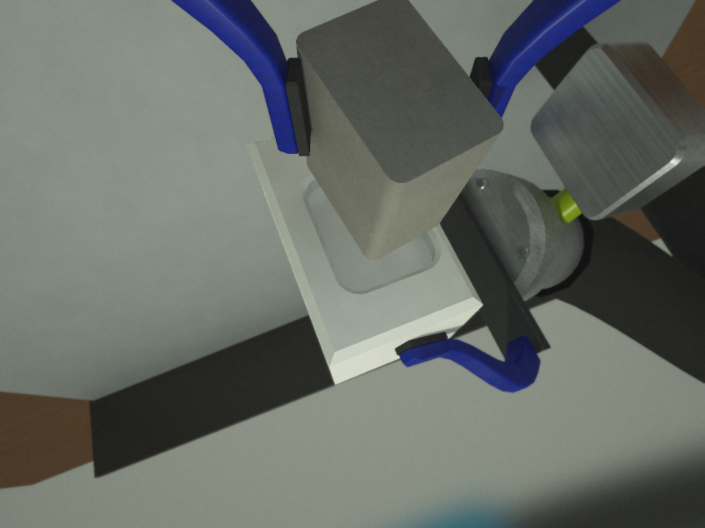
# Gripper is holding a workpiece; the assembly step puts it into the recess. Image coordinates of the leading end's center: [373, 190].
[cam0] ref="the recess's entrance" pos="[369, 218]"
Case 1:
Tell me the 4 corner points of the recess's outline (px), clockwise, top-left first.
[300, 180], [387, 152], [443, 259], [347, 295]
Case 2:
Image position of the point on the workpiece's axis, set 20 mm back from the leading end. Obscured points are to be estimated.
[383, 146]
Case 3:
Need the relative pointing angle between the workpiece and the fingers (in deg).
8
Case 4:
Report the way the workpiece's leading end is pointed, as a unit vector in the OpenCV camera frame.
[-0.06, 0.29, 0.96]
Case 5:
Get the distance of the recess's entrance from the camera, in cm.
12.0 cm
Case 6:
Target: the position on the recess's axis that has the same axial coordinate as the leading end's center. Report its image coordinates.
[371, 190]
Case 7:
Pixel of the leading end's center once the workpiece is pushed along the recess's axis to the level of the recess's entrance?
[370, 218]
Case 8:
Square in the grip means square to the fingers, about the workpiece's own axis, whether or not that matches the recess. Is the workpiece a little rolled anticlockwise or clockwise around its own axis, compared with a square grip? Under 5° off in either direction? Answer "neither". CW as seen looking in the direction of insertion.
Anticlockwise
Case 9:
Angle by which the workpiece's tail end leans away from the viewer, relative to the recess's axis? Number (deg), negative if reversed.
-5
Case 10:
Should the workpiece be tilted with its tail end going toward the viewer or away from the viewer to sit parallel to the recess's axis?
Away
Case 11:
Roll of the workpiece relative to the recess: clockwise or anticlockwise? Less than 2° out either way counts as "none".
Anticlockwise
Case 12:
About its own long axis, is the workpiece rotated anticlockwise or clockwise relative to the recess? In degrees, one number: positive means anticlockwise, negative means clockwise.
10
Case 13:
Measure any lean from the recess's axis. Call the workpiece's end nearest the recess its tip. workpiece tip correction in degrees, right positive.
4
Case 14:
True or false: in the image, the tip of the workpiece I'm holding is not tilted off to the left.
False
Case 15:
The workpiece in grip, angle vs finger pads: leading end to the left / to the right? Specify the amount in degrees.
4° left
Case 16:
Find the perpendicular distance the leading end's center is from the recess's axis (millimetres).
0.4
